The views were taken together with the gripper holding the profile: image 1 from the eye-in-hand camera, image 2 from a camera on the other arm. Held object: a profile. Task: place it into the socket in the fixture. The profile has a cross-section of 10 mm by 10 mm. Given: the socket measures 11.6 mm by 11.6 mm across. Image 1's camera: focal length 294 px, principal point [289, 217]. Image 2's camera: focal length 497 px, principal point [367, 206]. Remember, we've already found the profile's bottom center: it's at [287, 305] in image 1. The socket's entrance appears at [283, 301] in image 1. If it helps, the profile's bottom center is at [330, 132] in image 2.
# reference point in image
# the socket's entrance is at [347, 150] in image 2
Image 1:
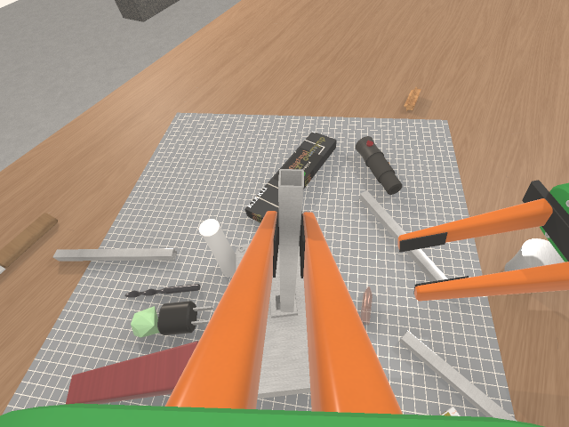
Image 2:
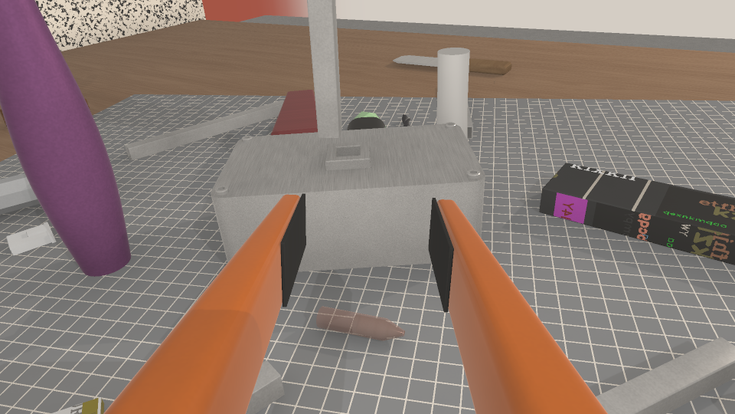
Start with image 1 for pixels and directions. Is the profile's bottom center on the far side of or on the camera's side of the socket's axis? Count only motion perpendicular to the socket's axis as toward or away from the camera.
Camera's side
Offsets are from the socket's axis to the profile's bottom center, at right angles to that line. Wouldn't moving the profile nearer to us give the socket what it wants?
No
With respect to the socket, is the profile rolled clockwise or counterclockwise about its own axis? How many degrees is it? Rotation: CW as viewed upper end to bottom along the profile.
7° clockwise
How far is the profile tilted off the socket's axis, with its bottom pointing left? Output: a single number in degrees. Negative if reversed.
6
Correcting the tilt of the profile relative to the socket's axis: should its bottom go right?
Yes
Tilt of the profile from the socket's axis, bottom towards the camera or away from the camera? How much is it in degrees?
1° towards
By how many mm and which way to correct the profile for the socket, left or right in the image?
2 mm left
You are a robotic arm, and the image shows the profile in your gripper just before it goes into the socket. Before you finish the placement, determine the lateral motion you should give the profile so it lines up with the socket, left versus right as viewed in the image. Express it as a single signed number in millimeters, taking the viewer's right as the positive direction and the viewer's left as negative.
-2 mm
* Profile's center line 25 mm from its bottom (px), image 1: [287, 292]
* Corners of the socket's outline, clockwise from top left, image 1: [275, 295], [289, 294], [290, 308], [276, 309]
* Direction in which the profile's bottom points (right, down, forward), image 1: [-0.02, 0.61, 0.79]
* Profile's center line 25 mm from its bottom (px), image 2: [326, 81]
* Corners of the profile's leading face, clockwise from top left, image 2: [321, 127], [342, 128], [339, 138], [317, 137]
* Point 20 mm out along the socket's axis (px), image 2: [344, 111]
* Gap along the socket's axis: 11 mm
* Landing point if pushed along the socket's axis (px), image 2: [332, 155]
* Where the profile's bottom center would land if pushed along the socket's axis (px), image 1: [288, 310]
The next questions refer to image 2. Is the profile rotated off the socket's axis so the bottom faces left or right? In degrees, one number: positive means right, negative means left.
-2
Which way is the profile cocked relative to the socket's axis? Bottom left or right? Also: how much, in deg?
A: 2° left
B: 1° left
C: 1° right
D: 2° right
A
